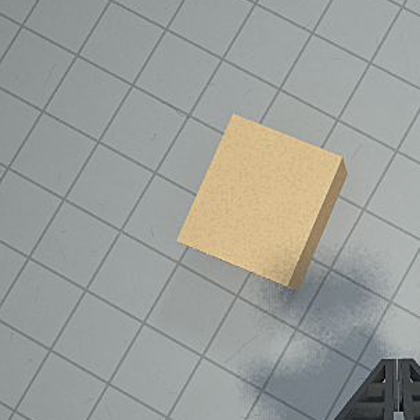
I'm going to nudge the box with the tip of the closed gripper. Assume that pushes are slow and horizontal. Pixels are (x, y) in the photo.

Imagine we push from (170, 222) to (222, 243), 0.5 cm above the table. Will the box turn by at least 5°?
Yes
